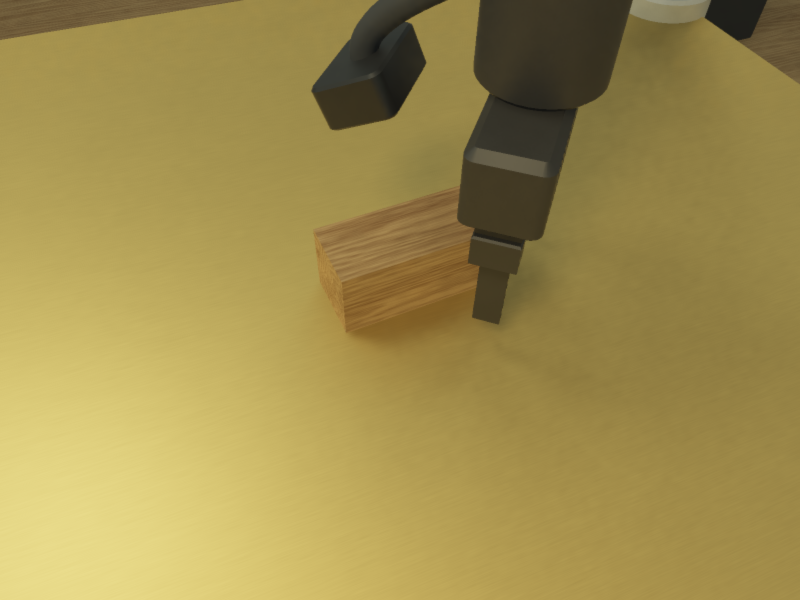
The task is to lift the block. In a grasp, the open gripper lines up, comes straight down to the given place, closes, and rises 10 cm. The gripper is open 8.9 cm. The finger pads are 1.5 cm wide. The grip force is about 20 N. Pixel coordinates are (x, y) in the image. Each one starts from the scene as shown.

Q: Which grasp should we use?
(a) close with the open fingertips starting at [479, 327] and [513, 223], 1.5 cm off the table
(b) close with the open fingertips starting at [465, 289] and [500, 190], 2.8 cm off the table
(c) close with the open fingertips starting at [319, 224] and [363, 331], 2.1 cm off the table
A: (c)

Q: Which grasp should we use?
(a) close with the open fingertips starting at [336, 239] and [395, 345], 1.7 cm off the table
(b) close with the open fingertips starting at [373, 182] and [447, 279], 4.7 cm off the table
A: (a)

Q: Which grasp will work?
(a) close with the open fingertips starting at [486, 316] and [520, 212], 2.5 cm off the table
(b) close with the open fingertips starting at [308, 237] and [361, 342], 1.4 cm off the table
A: (b)
